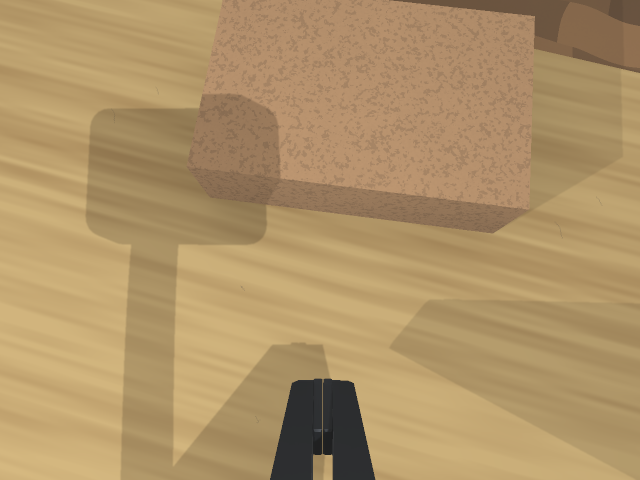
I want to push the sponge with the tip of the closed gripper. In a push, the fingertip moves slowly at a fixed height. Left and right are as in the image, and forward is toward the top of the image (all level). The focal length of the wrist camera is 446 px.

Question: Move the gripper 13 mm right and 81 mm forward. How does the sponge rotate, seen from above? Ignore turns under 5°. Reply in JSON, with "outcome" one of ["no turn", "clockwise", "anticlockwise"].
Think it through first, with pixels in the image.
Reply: The push goes from (322, 390) to (362, 120).
In the image, it goes mostly up.
The center of mass is at (363, 111). Projected to the push's height, it's at (366, 97).
The push's line passes through the center of mass.
Pushing up, through the center of mass, slides it with almost no turn.
Answer: {"outcome": "no turn"}

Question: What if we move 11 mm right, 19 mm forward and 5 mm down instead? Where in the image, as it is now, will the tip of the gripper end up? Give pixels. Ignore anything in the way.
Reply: (359, 321)

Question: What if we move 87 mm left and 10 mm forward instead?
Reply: (10, 352)

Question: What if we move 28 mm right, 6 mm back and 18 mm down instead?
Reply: (412, 404)

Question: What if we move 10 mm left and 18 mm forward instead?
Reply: (285, 322)

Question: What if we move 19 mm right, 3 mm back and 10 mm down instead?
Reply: (386, 397)
